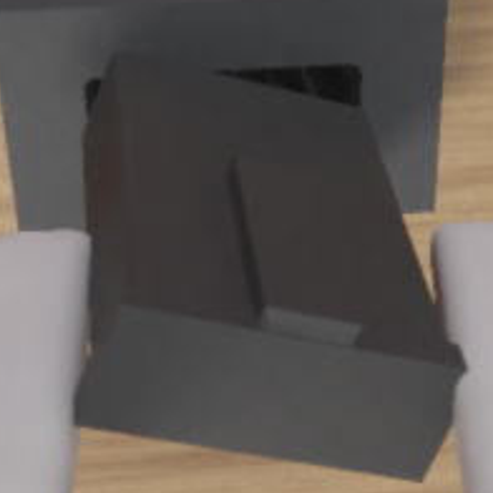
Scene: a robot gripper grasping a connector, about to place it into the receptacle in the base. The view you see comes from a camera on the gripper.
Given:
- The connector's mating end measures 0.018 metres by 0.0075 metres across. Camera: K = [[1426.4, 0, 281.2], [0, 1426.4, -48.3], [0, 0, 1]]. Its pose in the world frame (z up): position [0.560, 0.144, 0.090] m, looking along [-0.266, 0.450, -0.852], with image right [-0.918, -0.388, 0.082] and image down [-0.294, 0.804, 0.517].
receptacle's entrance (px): (225,118)
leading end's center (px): (225,124)
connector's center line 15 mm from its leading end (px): (254,268)
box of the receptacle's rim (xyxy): [82, 63, 362, 172]
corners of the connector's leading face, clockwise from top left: (113,45), (368,107), (328,195), (78,140)
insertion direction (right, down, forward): [-0.08, -0.52, 0.85]
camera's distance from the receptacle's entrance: 9.7 cm
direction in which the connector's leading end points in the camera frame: [-0.15, -0.45, 0.88]

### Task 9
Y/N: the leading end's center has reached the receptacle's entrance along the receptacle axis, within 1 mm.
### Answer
yes
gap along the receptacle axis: 1 mm
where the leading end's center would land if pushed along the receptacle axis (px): (224,117)

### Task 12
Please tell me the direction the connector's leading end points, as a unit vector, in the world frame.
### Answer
[0.03, 0.10, -0.99]

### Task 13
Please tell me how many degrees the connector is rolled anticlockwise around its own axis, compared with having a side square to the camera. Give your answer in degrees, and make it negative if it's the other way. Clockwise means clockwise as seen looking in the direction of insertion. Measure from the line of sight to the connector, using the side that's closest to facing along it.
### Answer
-28.9

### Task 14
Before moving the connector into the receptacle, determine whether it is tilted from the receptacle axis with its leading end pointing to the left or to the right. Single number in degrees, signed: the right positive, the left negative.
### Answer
-3.9

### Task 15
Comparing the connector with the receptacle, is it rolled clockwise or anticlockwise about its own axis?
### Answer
clockwise

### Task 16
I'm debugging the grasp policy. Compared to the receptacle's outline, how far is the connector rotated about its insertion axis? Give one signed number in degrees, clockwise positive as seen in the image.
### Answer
21.5°

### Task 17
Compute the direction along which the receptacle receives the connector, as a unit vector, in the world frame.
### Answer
[0.00, 0.00, -1.00]

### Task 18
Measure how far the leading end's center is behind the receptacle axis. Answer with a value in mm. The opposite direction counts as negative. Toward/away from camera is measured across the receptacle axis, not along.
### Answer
0

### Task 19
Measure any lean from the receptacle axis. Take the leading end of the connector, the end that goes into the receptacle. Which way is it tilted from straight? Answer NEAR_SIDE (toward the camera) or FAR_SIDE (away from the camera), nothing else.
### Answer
FAR_SIDE

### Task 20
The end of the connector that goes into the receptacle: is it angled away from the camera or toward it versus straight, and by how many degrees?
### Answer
Away from the camera, 4.2°

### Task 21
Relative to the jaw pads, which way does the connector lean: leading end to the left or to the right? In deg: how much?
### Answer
7.0 degrees left

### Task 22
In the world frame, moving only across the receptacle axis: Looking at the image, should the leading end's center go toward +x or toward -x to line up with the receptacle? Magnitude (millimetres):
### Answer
0 mm

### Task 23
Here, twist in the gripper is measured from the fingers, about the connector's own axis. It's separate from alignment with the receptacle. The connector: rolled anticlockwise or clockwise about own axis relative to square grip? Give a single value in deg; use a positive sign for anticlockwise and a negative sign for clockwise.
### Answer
-21.0
